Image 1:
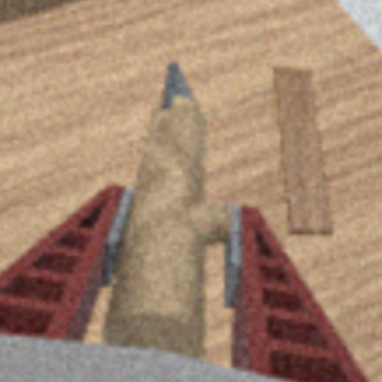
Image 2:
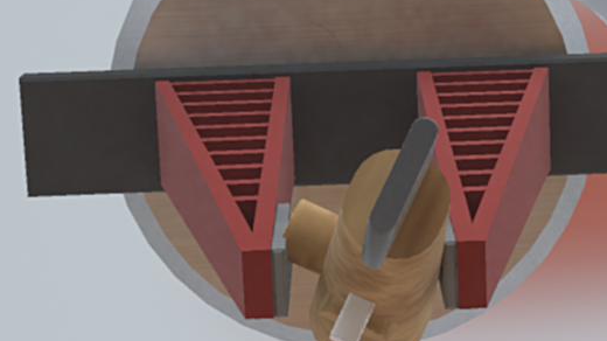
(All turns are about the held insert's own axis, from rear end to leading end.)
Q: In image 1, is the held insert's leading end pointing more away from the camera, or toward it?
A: away
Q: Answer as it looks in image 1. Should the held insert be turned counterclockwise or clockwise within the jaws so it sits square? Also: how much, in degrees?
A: clockwise, 27.0°
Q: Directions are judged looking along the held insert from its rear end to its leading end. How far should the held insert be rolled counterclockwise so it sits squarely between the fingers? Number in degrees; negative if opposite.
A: -27.0
